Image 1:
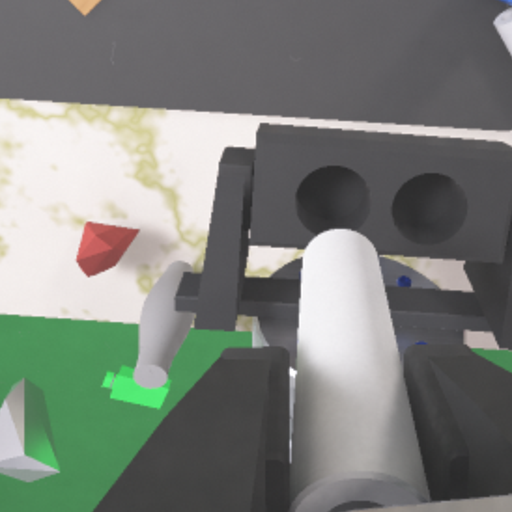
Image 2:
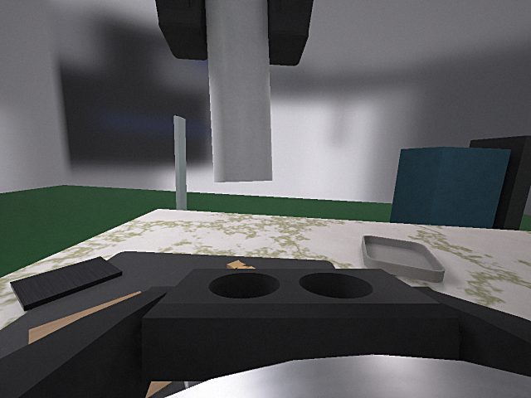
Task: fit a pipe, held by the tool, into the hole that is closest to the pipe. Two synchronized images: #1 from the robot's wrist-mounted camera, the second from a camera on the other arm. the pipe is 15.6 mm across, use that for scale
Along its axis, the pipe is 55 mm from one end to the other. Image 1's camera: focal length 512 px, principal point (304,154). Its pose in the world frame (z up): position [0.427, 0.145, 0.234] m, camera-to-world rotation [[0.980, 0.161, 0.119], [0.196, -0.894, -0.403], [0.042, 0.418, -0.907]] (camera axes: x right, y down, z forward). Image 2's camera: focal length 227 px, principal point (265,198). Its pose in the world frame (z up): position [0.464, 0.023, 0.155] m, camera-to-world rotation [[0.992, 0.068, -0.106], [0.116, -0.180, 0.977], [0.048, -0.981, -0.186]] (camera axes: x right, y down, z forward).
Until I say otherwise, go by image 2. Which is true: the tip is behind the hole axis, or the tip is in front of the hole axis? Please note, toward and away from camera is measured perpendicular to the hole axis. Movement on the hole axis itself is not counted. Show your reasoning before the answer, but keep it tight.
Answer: Image 2: tip at (243,181), hole at (244,283)
Image 1: tip at (340,262), hole at (333,202)
Let g be the gap along the axis, d the offset away from image 2's camera, and s the offset to the right in image 2
s ≈ -0.4 mm
In image 2 it looks 25.9 mm out along the axis: 0.94 g + 0.34 d = 25.9
In image 1 it looks 12.6 mm out along the axis: 0.32 g - 0.93 d + 0.18 s = 12.6
Solving: g = 28.9 mm, d = -3.7 mm
Answer: In front
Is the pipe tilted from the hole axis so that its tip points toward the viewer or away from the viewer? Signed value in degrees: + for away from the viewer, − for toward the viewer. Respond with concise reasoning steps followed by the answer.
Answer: Tip at (243,181)
30 mm back along its center line: (239,65)
If it were straight, that would be at (243,71)
The difference has a component of 5.4 px toward the viewer
At about 2.19 px/mm, that's 5.4 / 2.19 = 2.5 mm
Its back end leans asin(2.5 / 30) = 5° that way, so its tip points away from the viewer
Answer: 5
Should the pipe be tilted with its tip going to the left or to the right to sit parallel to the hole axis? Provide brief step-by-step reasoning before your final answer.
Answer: Tip at (243,181)
30 mm back along its center line: (239,65)
If it were straight, that would be at (243,71)
The difference has a component of 4.5 px to the left
At about 3.79 px/mm, that's 4.5 / 3.79 = 1.2 mm
Its back end leans asin(1.2 / 30) = 2° that way, so its tip points to the right
Answer: Left
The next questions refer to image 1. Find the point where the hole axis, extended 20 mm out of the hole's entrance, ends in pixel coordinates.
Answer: (339,231)
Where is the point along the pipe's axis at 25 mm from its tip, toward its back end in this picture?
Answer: (346,341)
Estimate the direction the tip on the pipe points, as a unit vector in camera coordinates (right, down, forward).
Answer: [0.03, -0.31, 0.95]
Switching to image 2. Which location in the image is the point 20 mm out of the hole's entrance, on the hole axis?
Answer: (244,213)
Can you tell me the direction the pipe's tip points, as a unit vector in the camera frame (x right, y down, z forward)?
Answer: [0.03, 1.00, 0.07]
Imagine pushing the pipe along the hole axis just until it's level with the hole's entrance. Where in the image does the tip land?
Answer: (243,288)
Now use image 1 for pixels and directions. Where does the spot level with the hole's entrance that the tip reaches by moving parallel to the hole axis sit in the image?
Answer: (331,215)
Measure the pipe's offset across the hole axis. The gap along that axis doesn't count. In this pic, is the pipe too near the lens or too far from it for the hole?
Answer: Too far
